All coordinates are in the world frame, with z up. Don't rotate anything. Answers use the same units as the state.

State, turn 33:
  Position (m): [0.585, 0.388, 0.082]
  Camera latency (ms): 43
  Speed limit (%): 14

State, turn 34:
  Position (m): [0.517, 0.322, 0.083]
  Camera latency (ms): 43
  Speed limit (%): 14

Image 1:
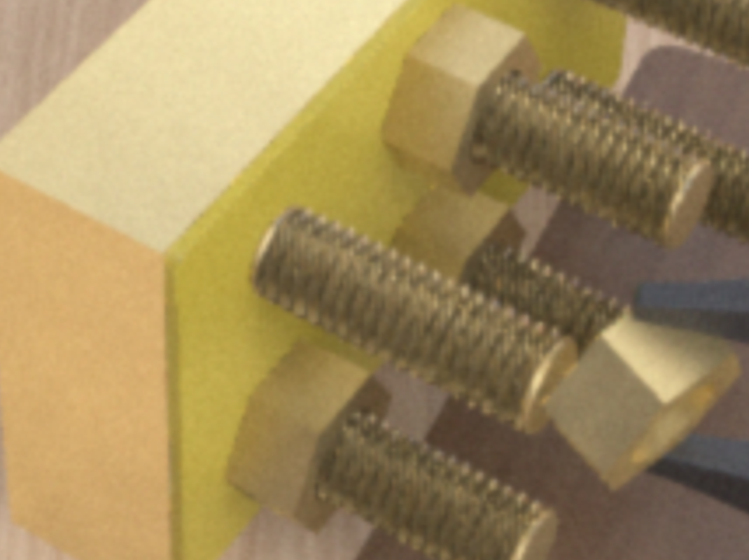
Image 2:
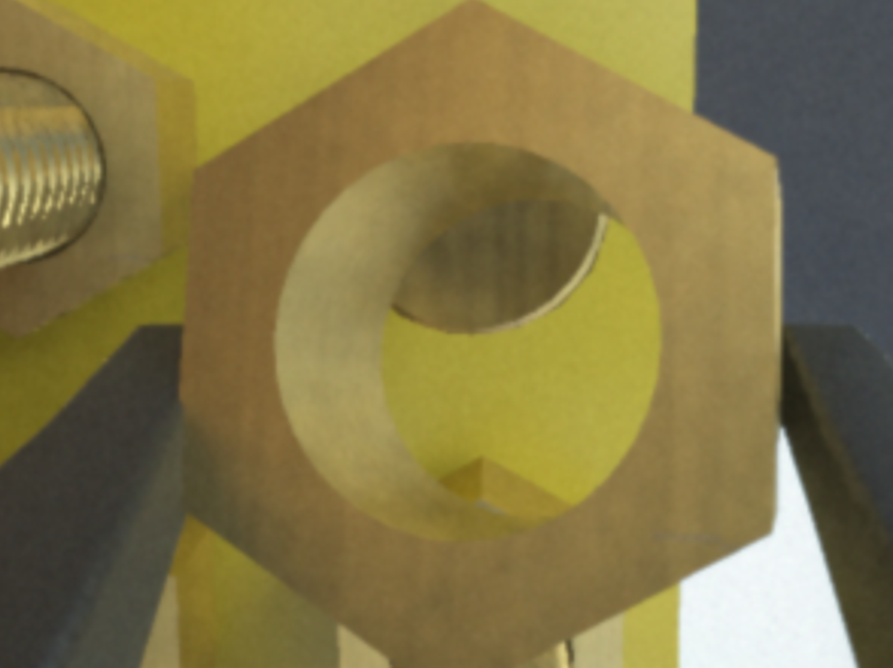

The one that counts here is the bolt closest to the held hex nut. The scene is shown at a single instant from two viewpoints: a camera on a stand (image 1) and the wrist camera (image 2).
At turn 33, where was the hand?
[0.585, 0.388, 0.082]
